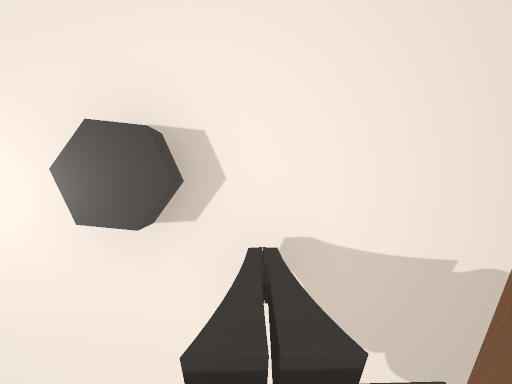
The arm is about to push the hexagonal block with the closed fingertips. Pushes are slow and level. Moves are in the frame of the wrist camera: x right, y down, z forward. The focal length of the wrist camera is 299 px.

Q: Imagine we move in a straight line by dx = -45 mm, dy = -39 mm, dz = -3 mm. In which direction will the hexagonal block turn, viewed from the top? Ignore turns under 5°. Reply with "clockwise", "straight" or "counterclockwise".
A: counterclockwise
